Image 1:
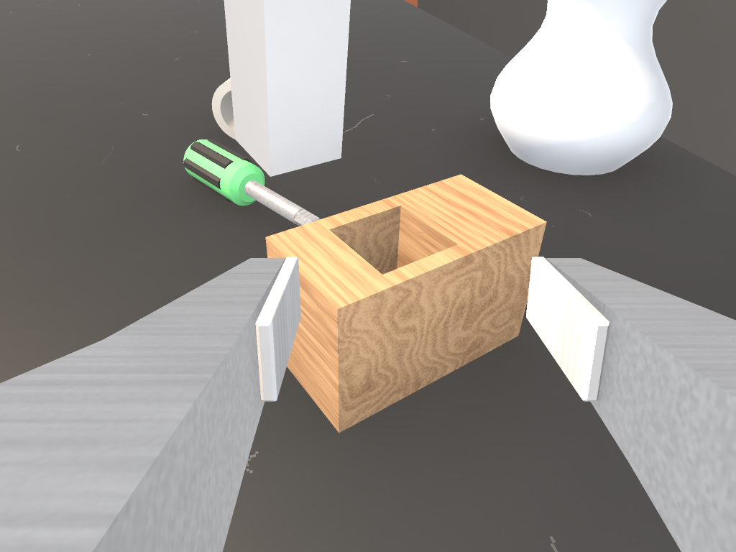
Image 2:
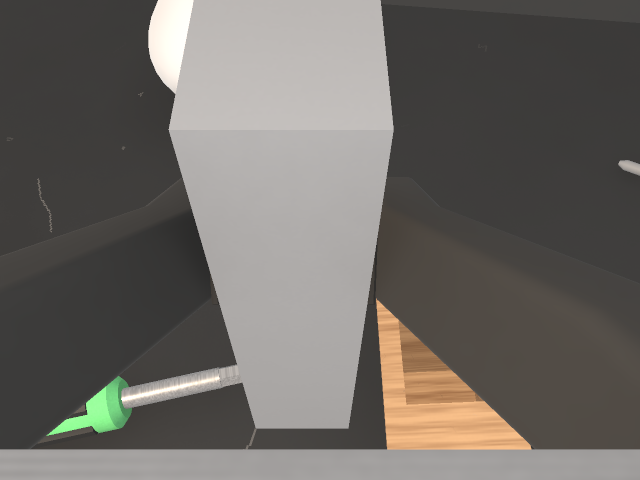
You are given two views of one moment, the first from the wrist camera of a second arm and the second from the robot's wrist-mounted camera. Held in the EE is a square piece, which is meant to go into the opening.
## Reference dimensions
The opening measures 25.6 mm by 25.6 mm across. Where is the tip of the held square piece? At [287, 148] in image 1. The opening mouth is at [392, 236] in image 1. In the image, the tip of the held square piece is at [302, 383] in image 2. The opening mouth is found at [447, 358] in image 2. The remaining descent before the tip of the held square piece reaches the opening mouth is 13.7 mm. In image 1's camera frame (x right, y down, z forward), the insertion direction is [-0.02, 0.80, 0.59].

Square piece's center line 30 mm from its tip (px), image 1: [286, 47]
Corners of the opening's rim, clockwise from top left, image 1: [329, 229], [400, 205], [458, 244], [382, 274]
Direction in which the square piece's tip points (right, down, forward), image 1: [-0.09, 0.74, 0.67]
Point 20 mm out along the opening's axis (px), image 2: [452, 328]
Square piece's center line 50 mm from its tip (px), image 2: [297, 291]
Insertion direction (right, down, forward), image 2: [0.11, 0.56, 0.82]
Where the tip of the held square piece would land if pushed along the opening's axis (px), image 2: [309, 400]
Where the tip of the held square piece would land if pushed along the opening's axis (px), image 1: [290, 189]
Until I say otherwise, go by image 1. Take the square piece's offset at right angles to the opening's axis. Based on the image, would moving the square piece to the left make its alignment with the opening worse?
Yes
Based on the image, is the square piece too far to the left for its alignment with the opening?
Yes
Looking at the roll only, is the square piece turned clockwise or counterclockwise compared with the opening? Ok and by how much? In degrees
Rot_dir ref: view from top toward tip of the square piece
0°
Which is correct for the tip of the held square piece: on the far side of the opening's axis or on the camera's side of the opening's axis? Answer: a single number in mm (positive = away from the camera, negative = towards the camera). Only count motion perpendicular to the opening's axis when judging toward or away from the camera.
28.2
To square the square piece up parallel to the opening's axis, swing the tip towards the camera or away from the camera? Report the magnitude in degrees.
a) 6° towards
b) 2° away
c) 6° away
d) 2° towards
a
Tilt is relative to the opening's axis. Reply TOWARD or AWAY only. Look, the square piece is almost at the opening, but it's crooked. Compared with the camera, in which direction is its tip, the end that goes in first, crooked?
AWAY
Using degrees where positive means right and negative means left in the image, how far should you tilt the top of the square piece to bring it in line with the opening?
-3°
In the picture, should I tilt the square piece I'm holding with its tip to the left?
No
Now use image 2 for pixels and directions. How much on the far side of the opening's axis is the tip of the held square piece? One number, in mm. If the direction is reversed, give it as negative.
-10.1
